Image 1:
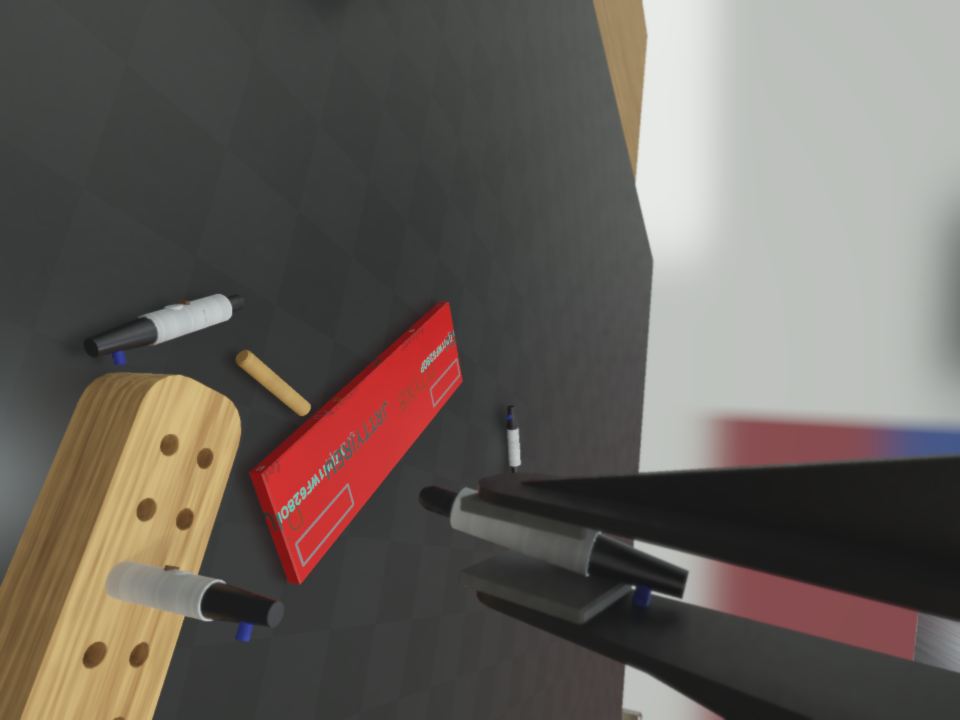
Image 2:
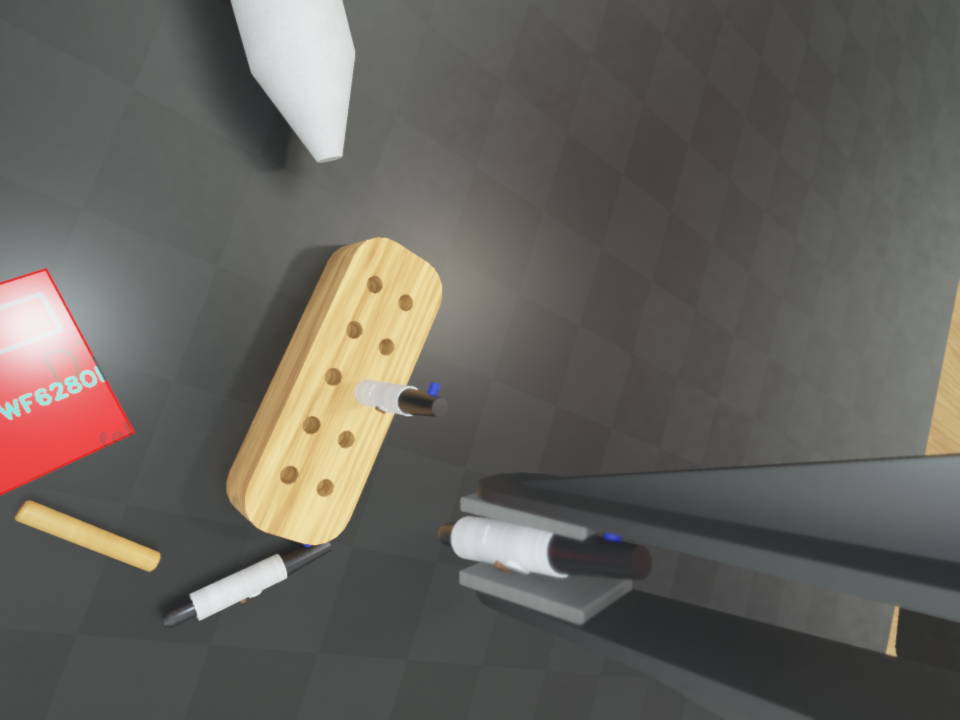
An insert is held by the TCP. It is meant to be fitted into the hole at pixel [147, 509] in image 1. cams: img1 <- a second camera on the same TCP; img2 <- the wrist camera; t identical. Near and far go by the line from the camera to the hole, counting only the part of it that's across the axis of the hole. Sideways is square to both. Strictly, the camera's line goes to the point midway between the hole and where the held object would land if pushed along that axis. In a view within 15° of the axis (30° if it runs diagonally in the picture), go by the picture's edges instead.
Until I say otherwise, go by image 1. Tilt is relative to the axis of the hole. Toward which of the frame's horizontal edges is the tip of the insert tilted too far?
Toward the top edge
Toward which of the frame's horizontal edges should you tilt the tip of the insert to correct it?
Toward the bottom edge
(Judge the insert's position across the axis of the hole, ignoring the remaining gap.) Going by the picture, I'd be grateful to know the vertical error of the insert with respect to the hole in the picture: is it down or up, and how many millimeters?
Up, 10.7 mm
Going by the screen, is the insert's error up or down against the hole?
The error is up on the screen.
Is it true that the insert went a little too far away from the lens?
Yes
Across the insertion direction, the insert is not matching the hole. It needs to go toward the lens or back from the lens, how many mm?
Toward the lens, 4.0 mm.
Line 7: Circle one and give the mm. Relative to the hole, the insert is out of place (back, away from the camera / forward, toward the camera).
Back, away from the camera, 4.0 mm
